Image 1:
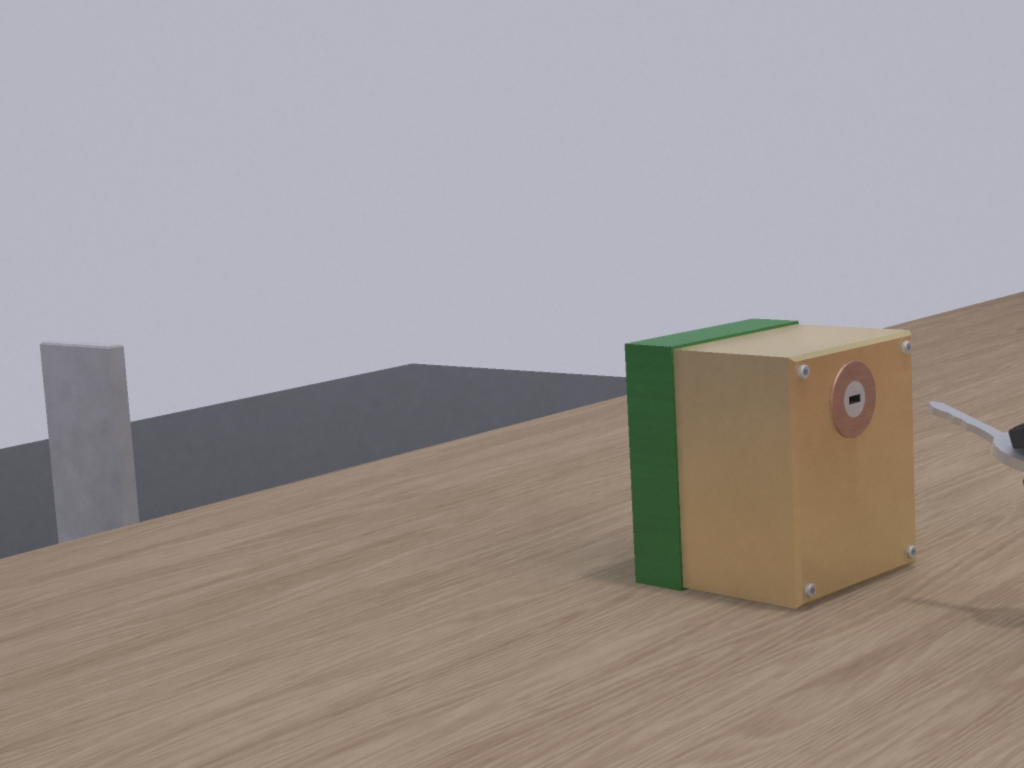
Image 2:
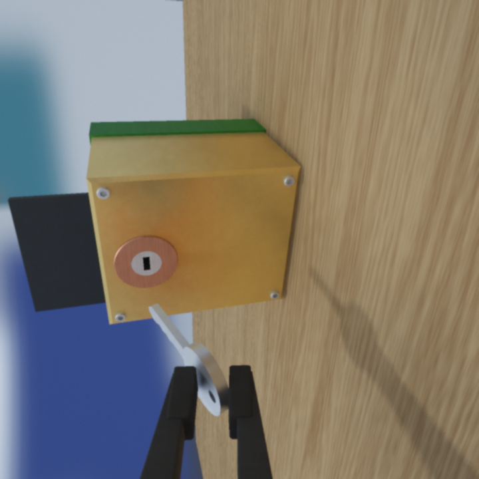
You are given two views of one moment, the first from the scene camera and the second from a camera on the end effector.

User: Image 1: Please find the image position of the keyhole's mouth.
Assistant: (854, 399)
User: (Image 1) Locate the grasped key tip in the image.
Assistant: (929, 405)
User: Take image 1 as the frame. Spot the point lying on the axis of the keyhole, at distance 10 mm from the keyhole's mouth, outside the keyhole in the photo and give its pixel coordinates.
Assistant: (879, 401)
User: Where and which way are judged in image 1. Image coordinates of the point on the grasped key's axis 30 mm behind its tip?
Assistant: (1005, 442)
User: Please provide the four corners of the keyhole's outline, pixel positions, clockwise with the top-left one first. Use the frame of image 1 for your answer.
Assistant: (848, 396), (860, 393), (860, 401), (848, 404)
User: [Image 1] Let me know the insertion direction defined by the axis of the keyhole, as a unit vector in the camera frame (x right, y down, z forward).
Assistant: [-0.71, -0.07, 0.70]
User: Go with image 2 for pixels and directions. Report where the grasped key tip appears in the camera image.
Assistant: (152, 307)
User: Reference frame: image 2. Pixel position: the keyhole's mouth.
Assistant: (146, 263)
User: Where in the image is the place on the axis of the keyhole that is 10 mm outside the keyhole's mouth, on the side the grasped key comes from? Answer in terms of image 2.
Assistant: (148, 277)
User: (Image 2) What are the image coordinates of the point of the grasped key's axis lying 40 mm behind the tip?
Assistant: (209, 382)
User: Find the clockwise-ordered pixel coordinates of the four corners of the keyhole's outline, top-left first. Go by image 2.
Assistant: (142, 257), (149, 256), (150, 269), (143, 270)
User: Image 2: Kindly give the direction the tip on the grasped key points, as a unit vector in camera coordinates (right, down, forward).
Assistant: [-0.58, -0.44, 0.68]
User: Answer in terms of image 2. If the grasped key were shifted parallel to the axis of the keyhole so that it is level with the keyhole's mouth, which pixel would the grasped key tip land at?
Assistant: (146, 262)
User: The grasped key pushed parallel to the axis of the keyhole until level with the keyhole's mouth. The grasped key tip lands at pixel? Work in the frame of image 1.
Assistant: (855, 398)
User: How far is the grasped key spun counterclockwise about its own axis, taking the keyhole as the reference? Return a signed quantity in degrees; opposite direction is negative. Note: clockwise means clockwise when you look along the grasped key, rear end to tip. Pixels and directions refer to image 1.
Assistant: 3.8
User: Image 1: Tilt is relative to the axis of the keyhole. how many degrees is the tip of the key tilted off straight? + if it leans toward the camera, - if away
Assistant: +4.4°
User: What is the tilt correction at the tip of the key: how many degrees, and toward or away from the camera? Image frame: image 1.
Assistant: 4.4° away from the camera
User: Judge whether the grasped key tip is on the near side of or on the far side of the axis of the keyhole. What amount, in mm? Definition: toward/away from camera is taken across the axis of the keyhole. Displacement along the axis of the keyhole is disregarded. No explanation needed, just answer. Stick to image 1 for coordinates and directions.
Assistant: Far side, 0.7 mm
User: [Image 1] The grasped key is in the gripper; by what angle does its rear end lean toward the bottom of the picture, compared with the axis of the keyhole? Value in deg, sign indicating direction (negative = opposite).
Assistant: 19.7
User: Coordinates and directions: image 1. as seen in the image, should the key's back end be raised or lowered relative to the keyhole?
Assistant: it should be raised.
